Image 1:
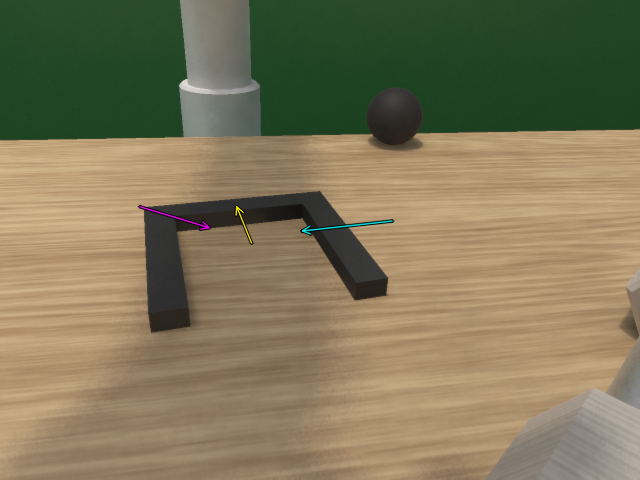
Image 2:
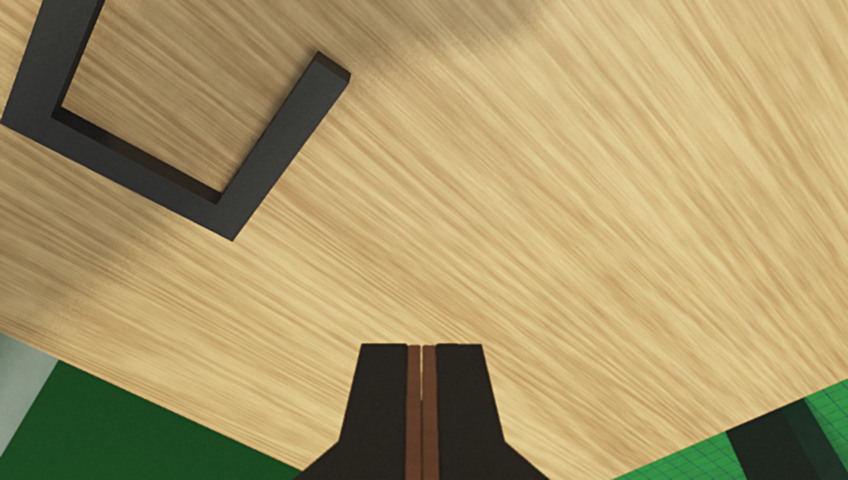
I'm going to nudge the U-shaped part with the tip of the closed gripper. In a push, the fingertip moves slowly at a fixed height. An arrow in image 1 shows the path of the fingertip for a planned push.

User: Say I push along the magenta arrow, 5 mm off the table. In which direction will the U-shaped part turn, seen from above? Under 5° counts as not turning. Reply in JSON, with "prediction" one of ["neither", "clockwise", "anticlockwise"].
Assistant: {"prediction": "anticlockwise"}
